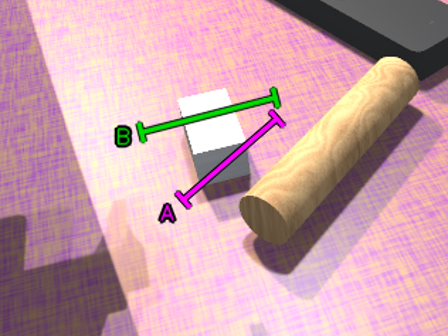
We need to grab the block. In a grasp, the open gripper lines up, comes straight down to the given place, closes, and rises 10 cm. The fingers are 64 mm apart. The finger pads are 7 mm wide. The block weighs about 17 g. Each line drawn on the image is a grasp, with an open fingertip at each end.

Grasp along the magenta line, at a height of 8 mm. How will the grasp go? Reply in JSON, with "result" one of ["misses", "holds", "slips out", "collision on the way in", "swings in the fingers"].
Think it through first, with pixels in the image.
Open fingertips: (183, 199) and (276, 118)
Way in: clear.
The fingers overlap it by 11 mm from their tips.
They meet a corner or a slope.
That's too steep for friction to hold.
Answer: {"result": "slips out"}
